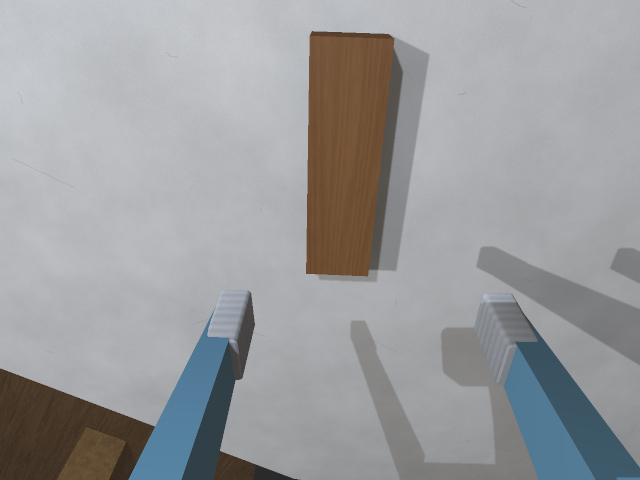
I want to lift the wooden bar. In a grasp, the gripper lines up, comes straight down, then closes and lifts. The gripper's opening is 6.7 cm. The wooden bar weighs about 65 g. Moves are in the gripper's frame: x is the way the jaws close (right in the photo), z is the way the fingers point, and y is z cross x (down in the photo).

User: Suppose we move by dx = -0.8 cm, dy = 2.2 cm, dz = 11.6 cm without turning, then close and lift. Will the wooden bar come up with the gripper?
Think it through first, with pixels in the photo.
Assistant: Open fingertips: (276, 203) and (395, 204)
Their height above the table: 1.3 cm
Way in: clear.
The fingers overlap it by 0.9 cm from their tips.
Width at the pads: 3.7 cm
Once gripped, the pads press on it head-on.
Weight: about 65 g
Center of mass: (342, 166), 2.1 cm horizontally from the middle of where it's gripped
The pads can hold that.
Answer: Yes

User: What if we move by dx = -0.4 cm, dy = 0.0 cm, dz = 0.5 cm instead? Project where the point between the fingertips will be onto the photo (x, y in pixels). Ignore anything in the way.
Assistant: (351, 298)

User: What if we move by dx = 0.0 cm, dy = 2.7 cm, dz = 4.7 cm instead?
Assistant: (354, 286)

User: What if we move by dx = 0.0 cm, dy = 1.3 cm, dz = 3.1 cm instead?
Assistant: (357, 282)

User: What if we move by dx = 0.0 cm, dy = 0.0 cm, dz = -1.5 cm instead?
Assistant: (368, 346)
